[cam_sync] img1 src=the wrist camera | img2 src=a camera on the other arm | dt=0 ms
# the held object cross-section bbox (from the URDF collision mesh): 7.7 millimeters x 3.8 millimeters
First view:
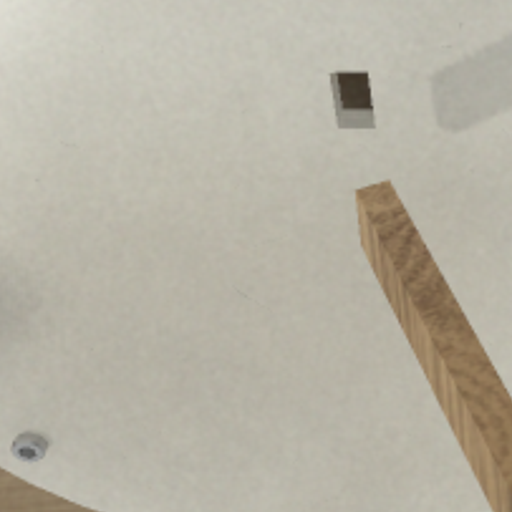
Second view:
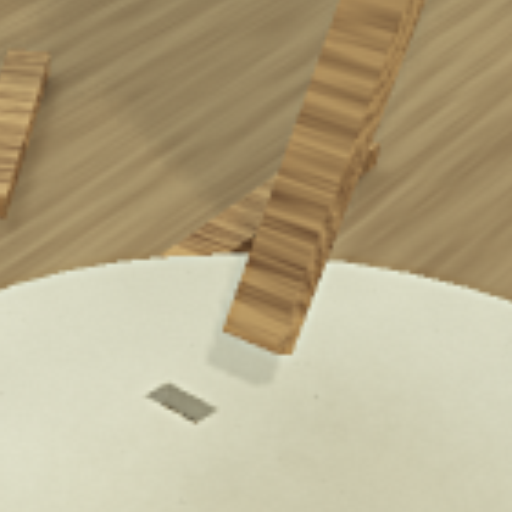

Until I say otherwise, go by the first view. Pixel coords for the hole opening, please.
(352, 100)
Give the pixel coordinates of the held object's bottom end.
(374, 213)
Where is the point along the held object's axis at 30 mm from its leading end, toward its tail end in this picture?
(483, 418)
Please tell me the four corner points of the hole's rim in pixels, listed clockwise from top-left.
(329, 72), (368, 71), (375, 128), (338, 128)
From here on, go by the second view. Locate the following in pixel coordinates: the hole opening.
(181, 402)
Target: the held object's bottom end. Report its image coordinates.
(256, 343)
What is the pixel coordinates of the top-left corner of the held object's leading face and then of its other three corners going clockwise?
(221, 331), (239, 333), (291, 355), (274, 353)
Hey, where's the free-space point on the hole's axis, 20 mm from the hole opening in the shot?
(201, 247)
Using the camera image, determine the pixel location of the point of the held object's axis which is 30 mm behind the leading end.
(359, 63)
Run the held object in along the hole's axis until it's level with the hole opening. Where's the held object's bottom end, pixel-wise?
(244, 416)
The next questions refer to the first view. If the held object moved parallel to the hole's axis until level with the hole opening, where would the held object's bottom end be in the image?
(386, 148)
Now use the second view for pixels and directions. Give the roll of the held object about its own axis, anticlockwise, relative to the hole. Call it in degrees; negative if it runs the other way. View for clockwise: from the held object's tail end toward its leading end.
-2
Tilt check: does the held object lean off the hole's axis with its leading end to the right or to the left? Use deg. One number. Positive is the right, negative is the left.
-12
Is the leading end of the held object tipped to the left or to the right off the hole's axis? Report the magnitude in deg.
left, 12°
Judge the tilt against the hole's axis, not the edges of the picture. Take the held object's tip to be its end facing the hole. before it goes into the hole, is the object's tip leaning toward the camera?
yes
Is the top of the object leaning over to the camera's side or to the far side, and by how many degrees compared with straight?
To the far side, 24 degrees.
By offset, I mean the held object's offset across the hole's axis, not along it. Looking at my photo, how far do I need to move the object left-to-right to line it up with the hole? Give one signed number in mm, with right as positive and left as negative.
-7.7 mm
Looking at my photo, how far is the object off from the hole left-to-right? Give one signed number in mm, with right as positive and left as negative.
+7.7 mm
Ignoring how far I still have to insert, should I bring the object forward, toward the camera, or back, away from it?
I should bring it back.
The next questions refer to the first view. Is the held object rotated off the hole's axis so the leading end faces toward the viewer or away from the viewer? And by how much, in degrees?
away, 11°
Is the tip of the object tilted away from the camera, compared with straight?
Yes
